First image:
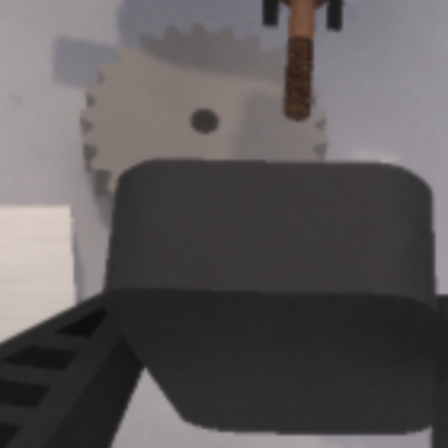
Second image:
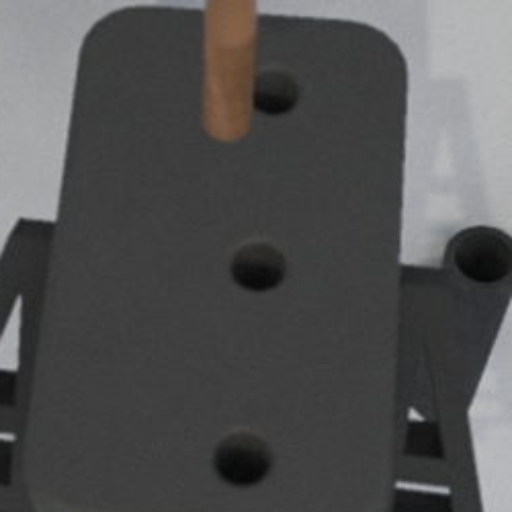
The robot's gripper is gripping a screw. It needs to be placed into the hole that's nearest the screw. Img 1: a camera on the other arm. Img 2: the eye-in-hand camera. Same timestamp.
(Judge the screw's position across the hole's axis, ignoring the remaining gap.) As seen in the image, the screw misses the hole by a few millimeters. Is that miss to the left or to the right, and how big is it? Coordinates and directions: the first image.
To the left, 3.6 mm
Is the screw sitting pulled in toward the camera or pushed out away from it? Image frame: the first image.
Pushed out away from the camera, 1.3 mm.
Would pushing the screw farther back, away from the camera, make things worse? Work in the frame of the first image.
Yes
